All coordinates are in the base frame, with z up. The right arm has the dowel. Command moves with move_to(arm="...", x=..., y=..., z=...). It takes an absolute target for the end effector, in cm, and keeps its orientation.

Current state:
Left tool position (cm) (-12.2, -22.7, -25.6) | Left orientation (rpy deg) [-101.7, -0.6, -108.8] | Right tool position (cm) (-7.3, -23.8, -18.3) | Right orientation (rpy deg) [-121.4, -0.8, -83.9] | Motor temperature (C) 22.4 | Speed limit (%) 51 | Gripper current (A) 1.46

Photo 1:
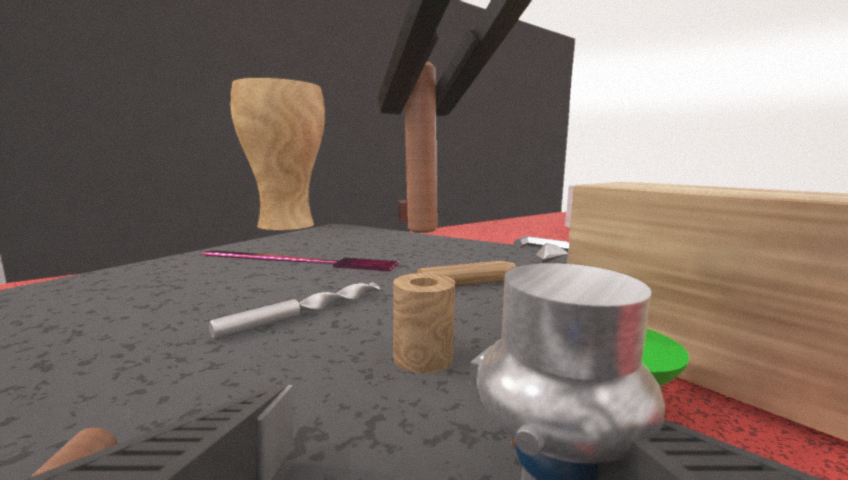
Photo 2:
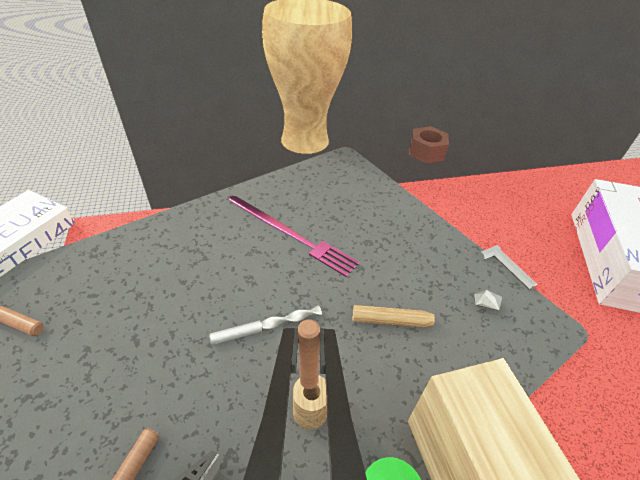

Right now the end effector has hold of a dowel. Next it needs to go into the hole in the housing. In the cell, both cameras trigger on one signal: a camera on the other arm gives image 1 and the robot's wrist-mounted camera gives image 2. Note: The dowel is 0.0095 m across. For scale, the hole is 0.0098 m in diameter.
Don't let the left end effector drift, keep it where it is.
move_to(arm="left", x=-12.2, y=-22.7, z=-25.6)
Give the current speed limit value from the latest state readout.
51%
